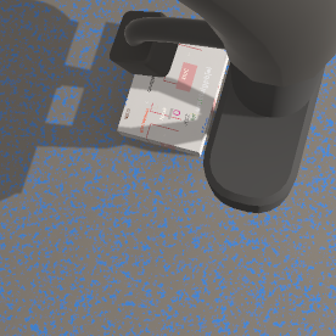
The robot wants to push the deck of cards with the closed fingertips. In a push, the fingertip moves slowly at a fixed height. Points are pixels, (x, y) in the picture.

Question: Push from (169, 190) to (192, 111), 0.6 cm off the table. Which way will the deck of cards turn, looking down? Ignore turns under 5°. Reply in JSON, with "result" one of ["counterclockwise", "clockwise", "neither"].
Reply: {"result": "counterclockwise"}
